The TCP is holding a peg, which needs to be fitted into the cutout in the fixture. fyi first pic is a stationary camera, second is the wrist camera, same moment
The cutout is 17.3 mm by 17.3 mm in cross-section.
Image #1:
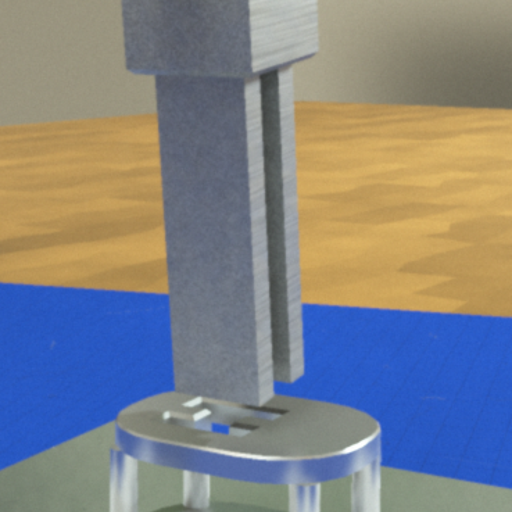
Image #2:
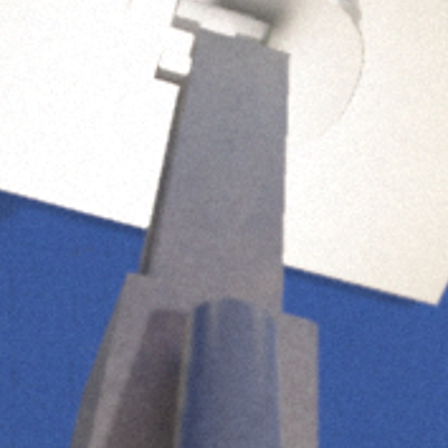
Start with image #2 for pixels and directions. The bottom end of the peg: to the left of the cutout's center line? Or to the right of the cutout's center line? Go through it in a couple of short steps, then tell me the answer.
Tip at [231, 75], cutout at [212, 51]
Gap along the axis ≈ 6.6 mm
Pushed straight in, it lands at [232, 57]
Its miss has a component of 21.0 px to the right
Scale that way ≈ 5.3 px/mm
Offset = 21.0 / 5.3 = 4.0 mm
Final answer: Right
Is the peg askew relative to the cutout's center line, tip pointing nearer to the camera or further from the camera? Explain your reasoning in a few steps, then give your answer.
Tip at [231, 75]
30 mm back along its center line: [216, 196]
If it were straight, that would be at [222, 177]
The difference has a component of 20.2 px further from the camera
At about 5.45 px/mm, that's 20.2 / 5.45 = 3.7 mm
Its rear end leans asin(3.7 / 30) = 7° that way, so its tip points nearer to the camera
Final answer: Nearer
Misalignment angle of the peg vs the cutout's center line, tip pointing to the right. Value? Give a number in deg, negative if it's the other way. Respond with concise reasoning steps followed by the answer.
Tip at [231, 75]
30 mm back along its center line: [216, 196]
If it were straight, that would be at [222, 177]
The difference has a component of 4.6 px to the left
At about 6.6 px/mm, that's 4.6 / 6.6 = 0.7 mm
Its rear end leans asin(0.7 / 30) = 1° that way, so its tip points to the right
Final answer: 1
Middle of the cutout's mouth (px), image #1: [220, 415]
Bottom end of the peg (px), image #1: [240, 382]
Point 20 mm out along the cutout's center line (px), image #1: [221, 306]
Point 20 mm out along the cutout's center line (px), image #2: [204, 110]
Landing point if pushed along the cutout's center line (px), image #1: [239, 418]
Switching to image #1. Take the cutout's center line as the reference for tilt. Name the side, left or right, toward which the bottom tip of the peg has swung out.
right
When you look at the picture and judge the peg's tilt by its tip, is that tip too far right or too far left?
The tip is too far right.
